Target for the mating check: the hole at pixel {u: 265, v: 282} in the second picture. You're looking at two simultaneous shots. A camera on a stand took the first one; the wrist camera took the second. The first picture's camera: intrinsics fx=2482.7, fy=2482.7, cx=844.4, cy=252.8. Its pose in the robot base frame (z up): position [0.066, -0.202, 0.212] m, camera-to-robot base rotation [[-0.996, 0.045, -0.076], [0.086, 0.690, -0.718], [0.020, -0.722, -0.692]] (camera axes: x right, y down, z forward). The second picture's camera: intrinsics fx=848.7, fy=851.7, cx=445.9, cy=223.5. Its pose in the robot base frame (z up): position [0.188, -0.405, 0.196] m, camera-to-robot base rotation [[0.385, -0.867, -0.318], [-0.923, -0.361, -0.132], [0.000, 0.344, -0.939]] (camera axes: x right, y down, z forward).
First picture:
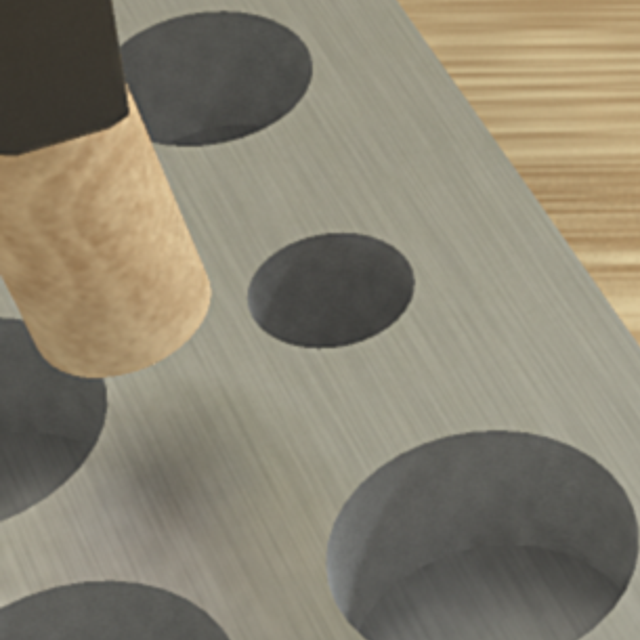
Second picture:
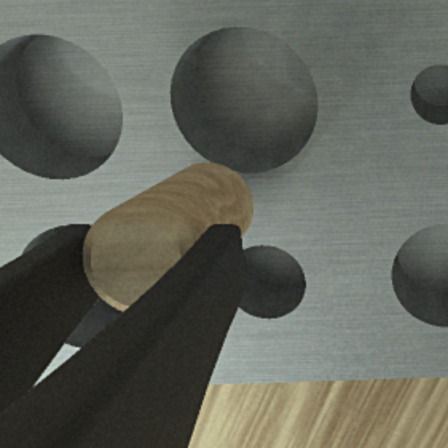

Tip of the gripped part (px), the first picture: [129, 323]
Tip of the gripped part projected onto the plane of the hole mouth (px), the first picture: [148, 399]
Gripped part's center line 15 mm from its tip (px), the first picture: [80, 219]
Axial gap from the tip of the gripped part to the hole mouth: 11.1 mm
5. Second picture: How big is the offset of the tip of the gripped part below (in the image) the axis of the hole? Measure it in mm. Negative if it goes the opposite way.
-22.2
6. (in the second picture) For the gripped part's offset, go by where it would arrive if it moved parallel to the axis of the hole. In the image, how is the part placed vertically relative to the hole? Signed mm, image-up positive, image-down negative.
+22.2 mm
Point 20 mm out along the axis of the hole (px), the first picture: [307, 150]
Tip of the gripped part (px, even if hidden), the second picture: [211, 204]
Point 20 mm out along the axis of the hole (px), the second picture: [245, 323]
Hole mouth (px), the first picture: [331, 289]
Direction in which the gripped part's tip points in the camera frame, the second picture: [-0.02, -0.22, 0.98]
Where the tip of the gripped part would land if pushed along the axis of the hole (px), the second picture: [225, 187]
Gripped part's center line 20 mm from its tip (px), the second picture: [184, 226]
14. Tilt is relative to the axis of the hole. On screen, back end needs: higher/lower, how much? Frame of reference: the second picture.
Lower, 7°
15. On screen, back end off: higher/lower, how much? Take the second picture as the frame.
Higher, 7°
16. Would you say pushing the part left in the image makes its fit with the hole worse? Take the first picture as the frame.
Yes
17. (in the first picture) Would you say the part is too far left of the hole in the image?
Yes
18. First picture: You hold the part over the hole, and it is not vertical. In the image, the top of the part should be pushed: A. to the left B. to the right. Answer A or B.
B
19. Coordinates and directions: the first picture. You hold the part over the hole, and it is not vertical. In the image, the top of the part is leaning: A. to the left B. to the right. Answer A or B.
A
